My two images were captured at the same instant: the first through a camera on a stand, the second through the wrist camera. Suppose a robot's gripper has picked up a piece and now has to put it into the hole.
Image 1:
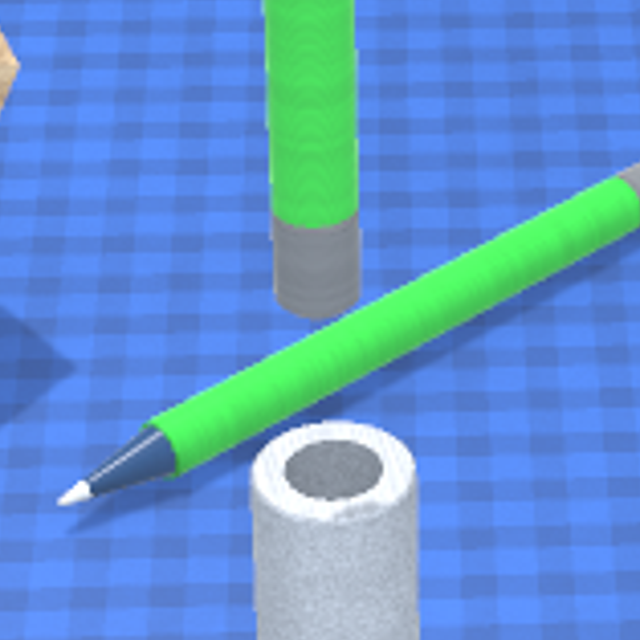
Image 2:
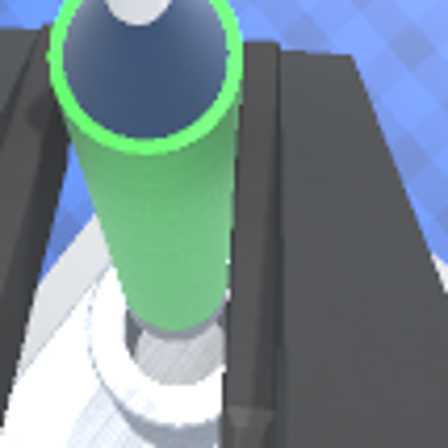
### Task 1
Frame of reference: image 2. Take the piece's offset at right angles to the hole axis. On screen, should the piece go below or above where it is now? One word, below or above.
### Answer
below
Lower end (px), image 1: (317, 299)
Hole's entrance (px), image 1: (333, 469)
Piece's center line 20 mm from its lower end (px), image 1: (313, 147)
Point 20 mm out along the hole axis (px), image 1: (329, 325)
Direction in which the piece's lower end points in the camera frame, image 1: [-0.03, 0.85, 0.52]
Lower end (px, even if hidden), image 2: (175, 287)
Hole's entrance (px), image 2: (178, 327)
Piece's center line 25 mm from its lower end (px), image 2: (171, 255)
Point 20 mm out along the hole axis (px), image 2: (175, 308)
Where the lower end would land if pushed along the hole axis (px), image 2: (178, 310)
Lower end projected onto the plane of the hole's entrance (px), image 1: (322, 464)
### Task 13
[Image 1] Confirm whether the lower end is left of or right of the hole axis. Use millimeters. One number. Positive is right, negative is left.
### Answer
-1.2
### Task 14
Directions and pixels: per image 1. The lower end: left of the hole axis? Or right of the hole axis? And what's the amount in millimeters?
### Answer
1.2 mm left
